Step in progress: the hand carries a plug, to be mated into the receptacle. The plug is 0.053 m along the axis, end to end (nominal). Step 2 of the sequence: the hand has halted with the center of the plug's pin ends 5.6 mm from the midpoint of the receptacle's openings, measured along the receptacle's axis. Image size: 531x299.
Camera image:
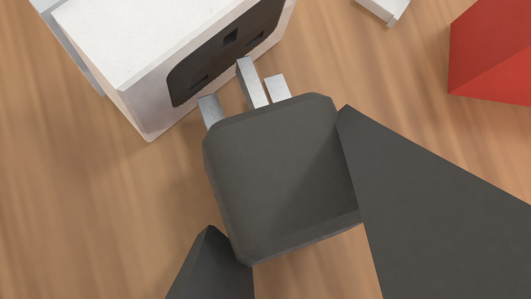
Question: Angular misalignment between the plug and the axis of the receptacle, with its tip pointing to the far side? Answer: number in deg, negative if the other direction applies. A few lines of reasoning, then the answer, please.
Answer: If it were straight, the plug would be seen about 79° from end-on
It's seen about 67° from end-on
Its rear end leans 79 - 67 = 12° to the near side, so its tip points to the far side
=> 12
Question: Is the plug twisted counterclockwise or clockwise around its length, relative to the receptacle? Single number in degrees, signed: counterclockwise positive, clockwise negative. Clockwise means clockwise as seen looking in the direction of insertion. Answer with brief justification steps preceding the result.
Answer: Across its tip, its midline runs from [195, 87] to [284, 61]
Matched to the receptacle, that would run from [195, 88] to [284, 60]
So it's rolled about 2° clockwise
=> -2
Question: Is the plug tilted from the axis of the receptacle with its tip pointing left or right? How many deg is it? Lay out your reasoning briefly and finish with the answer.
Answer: Tip at [240, 74]
50 mm back along its center line: [301, 233]
If it were straight, that would be at [351, 202]
The difference has a component of 56.3 px left
At about 3.53 px/mm, that's 56.3 / 3.53 = 15.9 mm
Its rear end leans asin(15.9 / 50) = 19° that way, so its tip points right
=> Right, 19 degrees
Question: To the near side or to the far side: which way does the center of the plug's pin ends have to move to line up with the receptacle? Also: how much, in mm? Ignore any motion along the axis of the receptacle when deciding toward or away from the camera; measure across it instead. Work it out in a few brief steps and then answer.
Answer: Tip at [240, 74], receptacle at [228, 49]
Gap along the axis ≈ 5.6 mm
Pushed straight in, it lands at [228, 60]
Its miss has a component of 7.7 px to the far side
Scale that way ≈ 0.85 px/mm
Offset = 7.7 / 0.85 = 9.1 mm
=> Near side, 9.1 mm
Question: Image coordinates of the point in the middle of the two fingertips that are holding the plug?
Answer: [289, 190]
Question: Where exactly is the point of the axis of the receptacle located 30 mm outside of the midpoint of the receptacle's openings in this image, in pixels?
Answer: [299, 130]
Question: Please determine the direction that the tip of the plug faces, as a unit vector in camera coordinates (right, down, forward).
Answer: [-0.35, -0.91, 0.24]
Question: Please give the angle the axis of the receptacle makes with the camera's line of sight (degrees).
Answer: 76 degrees
